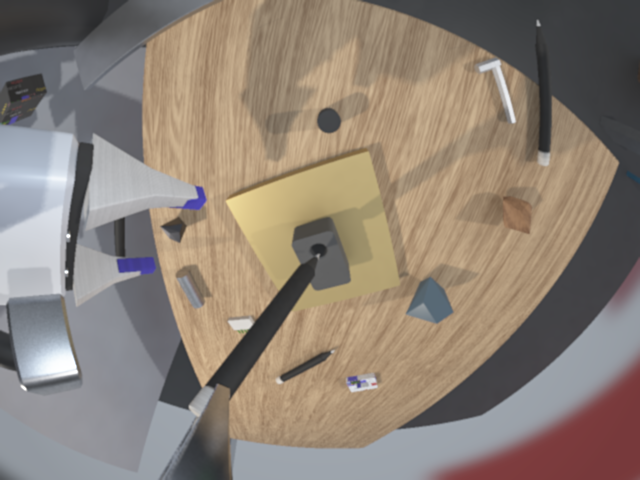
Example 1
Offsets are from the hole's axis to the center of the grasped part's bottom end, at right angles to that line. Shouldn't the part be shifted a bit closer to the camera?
No
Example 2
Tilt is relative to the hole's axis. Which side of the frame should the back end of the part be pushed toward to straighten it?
Right
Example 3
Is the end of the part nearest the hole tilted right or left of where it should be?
right
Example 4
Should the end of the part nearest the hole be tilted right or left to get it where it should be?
left
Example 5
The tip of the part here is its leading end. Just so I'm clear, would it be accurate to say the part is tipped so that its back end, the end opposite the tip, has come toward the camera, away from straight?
Yes
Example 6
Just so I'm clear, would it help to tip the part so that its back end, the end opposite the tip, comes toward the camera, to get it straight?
No
